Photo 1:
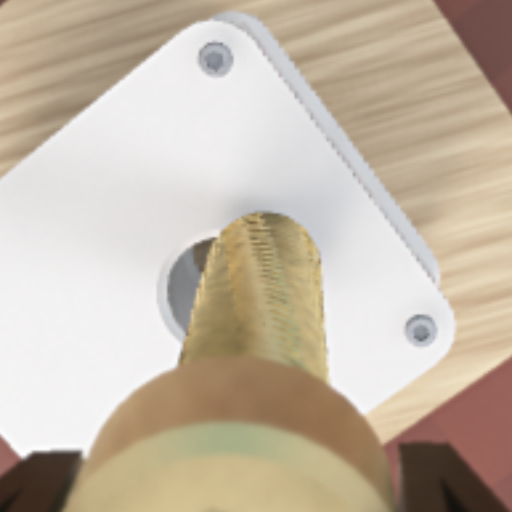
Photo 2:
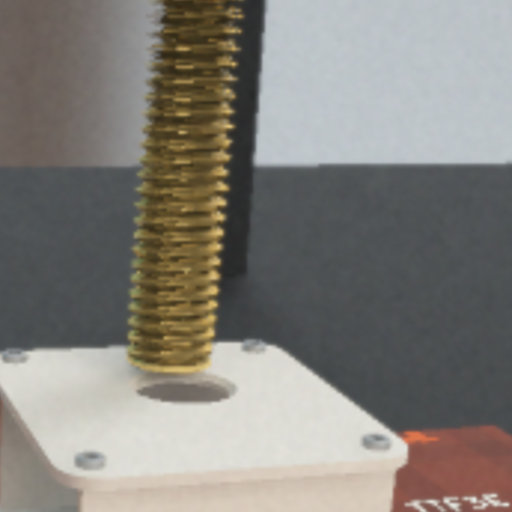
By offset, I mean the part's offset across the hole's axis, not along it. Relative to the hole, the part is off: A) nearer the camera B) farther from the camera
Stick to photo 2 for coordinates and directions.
B
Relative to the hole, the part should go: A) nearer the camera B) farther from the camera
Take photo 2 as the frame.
A
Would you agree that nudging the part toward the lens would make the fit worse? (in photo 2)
No
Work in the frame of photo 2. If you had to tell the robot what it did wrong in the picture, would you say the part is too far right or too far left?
I'd say it's too far left.
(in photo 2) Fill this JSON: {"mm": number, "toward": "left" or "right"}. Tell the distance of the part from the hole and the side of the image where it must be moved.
{"mm": 2.7, "toward": "right"}
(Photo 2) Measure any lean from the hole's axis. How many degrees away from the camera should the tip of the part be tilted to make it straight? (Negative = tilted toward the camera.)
2°
